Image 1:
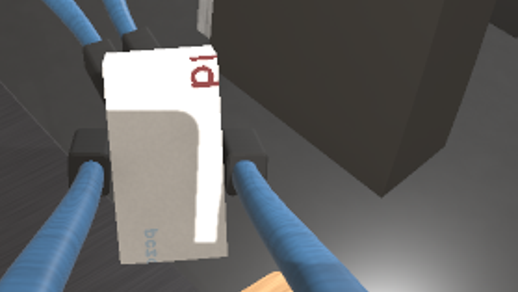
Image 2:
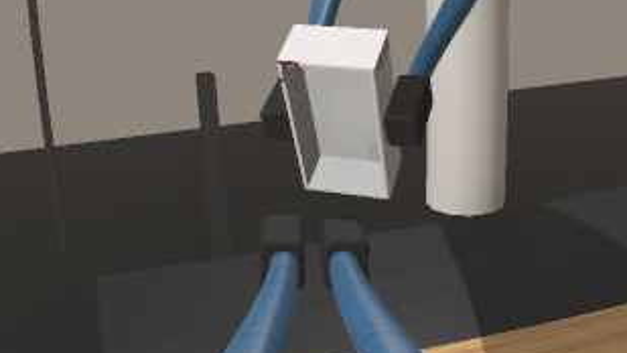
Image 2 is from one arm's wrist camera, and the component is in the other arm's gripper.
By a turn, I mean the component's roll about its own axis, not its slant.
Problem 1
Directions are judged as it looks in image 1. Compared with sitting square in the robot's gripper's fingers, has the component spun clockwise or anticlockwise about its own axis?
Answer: anticlockwise
